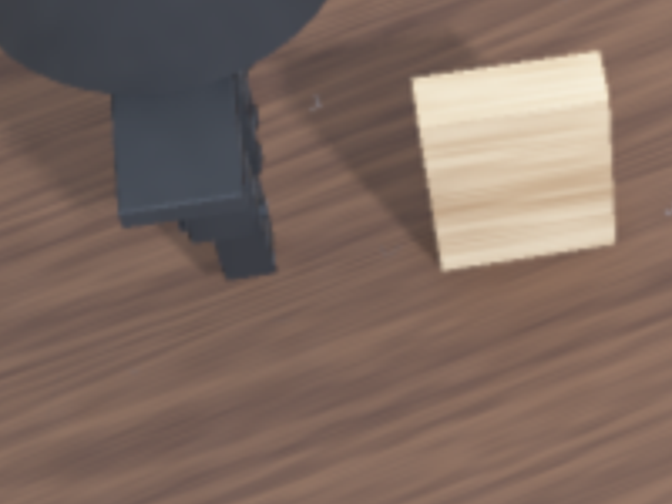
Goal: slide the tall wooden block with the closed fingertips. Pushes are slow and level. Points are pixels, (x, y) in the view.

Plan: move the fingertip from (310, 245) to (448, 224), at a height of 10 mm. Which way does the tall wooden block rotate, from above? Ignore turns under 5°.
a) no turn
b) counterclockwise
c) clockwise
a
